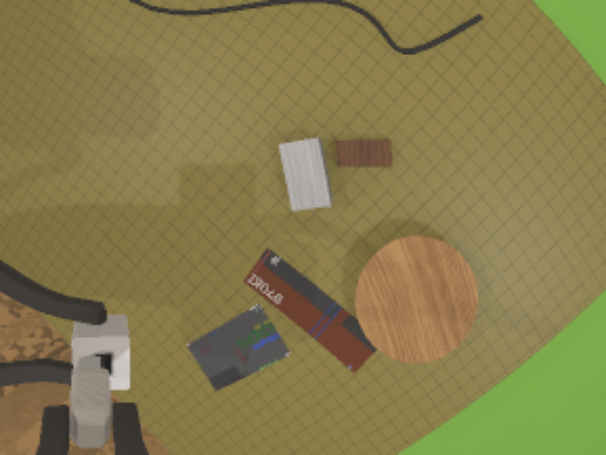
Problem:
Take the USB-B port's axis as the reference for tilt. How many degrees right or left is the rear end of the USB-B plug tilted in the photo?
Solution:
3° right.

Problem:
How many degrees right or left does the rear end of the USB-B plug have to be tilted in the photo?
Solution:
3° left.

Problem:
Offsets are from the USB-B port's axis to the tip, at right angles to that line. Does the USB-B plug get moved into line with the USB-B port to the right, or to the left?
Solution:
right

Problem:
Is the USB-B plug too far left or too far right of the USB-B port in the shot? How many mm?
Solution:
Left, 4 mm

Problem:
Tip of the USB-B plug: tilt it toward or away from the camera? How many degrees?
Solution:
Away, 5°

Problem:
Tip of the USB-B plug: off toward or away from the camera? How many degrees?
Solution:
Toward, 5°

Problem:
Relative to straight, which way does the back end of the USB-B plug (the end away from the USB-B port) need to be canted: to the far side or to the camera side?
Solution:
Camera side
